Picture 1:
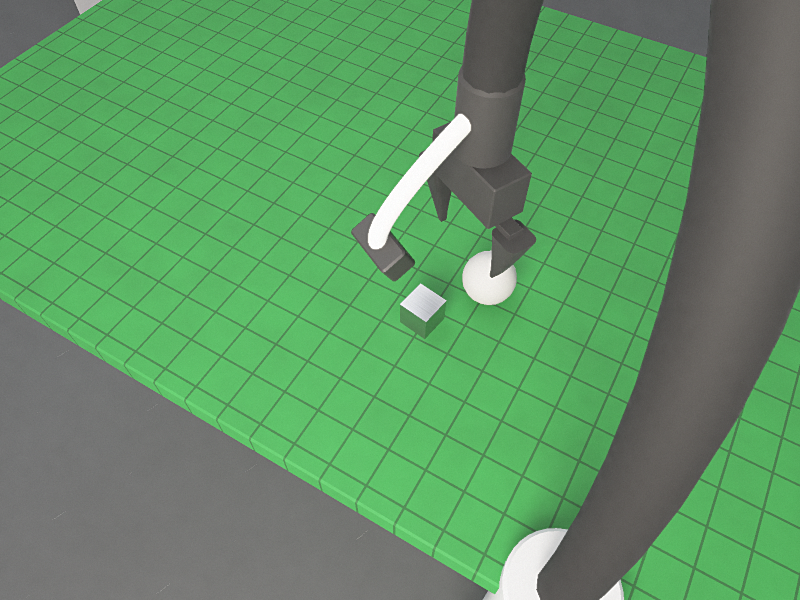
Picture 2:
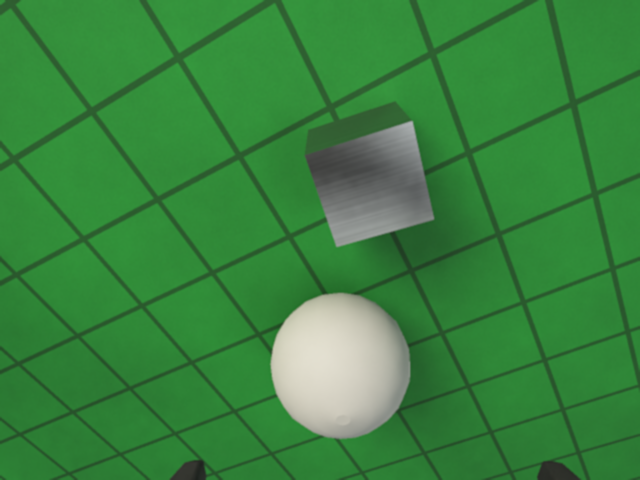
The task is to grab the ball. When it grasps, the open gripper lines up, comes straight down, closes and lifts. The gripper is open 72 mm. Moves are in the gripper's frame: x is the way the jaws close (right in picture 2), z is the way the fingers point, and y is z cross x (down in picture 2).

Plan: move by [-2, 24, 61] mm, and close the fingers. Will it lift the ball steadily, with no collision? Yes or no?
Yes

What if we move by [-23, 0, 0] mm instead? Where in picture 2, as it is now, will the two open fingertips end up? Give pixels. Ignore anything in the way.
[100, 468] and [432, 469]

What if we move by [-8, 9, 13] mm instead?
[190, 441] and [473, 442]

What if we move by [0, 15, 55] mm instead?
[250, 346] and [457, 346]
